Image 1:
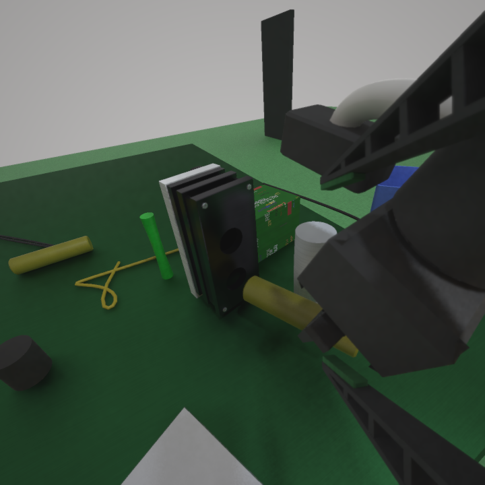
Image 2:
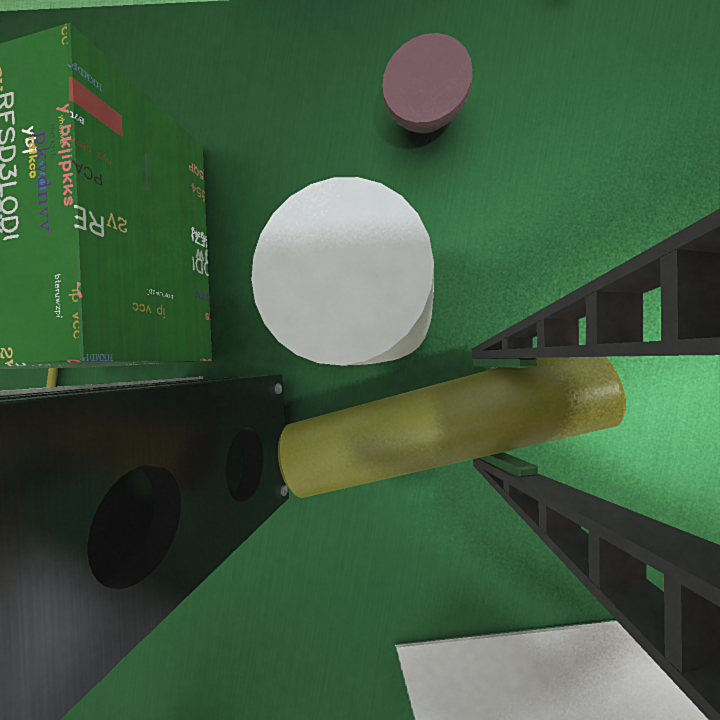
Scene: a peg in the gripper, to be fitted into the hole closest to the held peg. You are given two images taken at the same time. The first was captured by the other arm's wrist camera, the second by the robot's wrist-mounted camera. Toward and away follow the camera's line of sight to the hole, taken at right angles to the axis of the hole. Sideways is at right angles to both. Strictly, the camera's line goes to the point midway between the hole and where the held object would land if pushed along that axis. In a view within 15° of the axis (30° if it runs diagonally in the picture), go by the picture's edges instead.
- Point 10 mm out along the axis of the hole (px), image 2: [275, 463]
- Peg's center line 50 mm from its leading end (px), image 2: [451, 421]

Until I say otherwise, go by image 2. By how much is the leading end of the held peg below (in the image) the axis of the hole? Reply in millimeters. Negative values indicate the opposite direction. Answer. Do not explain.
-0.9

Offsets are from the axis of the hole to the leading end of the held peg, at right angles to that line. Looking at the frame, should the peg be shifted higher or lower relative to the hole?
Lower
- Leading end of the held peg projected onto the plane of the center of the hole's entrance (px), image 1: [237, 278]
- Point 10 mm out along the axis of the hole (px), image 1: [243, 284]
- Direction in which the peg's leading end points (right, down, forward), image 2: [-0.94, 0.28, 0.18]

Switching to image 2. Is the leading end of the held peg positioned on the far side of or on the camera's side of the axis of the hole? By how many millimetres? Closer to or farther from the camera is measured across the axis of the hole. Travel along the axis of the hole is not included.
Camera's side, 0.3 mm
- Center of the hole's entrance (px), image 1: [236, 278]

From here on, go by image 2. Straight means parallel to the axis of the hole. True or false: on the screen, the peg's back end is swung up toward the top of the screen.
True

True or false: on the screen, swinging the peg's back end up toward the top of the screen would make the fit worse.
True
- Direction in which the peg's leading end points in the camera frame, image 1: [-0.80, -0.30, 0.52]
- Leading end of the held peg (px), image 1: [249, 287]
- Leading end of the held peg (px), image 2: [293, 460]
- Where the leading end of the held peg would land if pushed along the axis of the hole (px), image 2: [246, 460]
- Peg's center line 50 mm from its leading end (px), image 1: [304, 314]
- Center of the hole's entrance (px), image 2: [246, 463]
